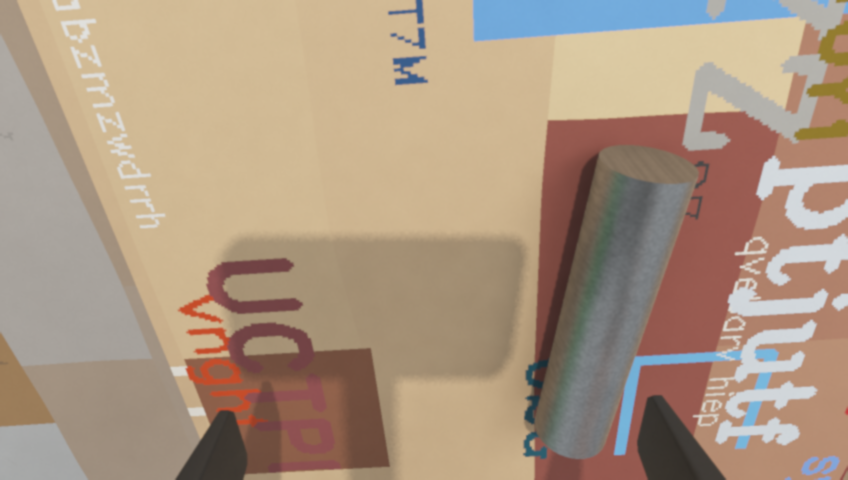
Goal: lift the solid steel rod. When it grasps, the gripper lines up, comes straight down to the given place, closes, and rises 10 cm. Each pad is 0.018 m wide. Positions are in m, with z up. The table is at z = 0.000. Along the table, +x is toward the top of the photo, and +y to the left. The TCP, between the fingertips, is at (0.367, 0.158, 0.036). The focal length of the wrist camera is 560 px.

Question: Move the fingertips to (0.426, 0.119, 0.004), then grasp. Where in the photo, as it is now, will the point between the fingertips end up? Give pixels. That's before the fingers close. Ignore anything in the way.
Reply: (628, 109)

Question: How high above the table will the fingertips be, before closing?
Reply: 0.004 m

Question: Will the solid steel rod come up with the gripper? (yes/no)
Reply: no
